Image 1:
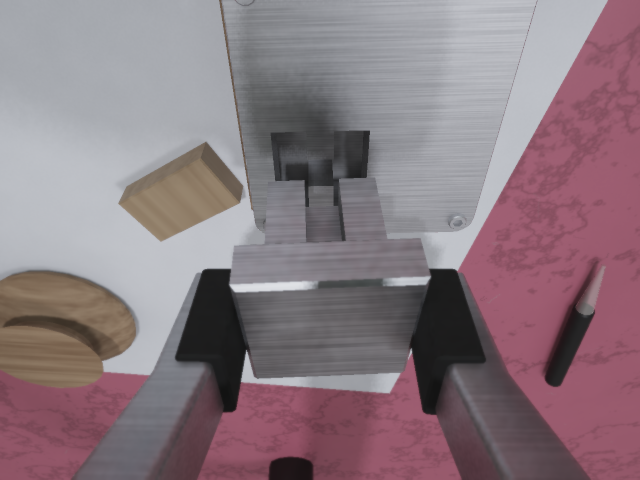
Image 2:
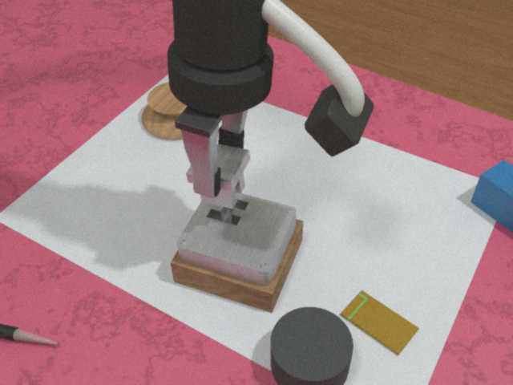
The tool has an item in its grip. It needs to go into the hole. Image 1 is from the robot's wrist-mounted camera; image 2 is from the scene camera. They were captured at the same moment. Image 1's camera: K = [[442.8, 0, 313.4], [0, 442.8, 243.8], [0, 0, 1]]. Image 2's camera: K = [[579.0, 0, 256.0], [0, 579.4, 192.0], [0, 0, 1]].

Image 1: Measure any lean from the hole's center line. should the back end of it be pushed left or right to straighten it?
left
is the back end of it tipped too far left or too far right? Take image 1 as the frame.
right
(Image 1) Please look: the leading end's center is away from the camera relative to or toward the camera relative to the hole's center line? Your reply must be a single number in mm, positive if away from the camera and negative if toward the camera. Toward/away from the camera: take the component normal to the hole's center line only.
2.2
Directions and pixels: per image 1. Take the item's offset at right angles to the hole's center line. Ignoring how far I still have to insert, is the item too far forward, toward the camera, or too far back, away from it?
It's too far back.
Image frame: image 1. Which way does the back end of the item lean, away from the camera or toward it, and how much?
Away from the camera, 4 degrees.
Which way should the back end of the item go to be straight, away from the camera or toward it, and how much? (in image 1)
Toward the camera, 4 degrees.
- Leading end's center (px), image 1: [322, 218]
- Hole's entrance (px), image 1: [320, 173]
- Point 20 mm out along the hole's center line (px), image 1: [322, 216]
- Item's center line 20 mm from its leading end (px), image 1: [326, 276]
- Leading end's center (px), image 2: [224, 193]
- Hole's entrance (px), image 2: [227, 209]
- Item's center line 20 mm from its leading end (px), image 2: [220, 176]
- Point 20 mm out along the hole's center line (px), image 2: [226, 192]
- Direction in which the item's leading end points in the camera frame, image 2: [0.09, 0.69, 0.72]
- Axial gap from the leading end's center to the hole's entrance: 17.9 mm
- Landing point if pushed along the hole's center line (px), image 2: [225, 208]
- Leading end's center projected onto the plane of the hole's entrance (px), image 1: [320, 179]
